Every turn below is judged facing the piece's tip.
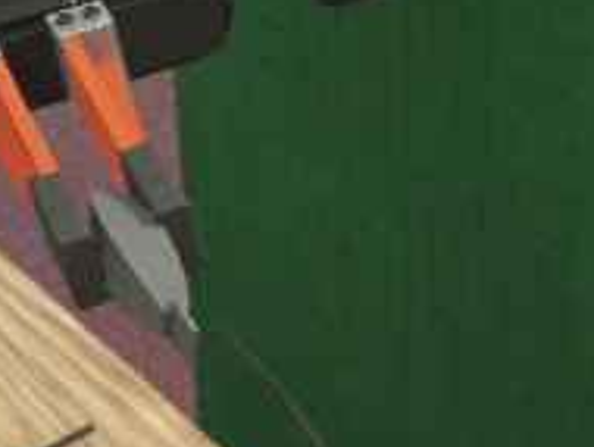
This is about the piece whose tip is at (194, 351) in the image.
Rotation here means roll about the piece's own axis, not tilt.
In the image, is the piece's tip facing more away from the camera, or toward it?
toward

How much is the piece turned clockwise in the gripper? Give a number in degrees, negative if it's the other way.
+15
